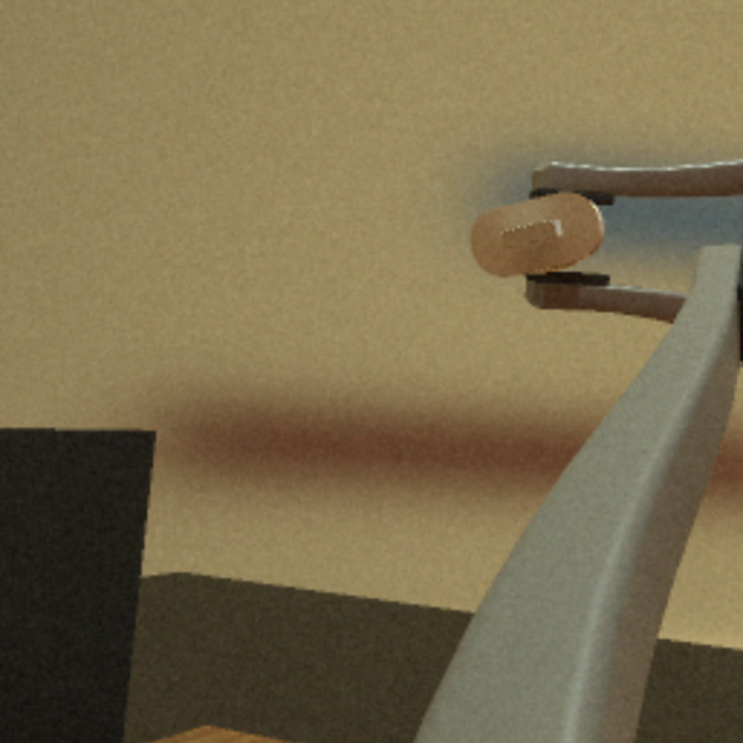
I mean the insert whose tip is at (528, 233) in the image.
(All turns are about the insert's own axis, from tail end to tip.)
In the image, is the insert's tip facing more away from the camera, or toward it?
Toward
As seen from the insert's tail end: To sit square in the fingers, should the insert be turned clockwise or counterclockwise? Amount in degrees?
17 degrees counterclockwise
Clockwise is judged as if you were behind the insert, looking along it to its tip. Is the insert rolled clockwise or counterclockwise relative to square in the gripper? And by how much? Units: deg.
17 degrees clockwise
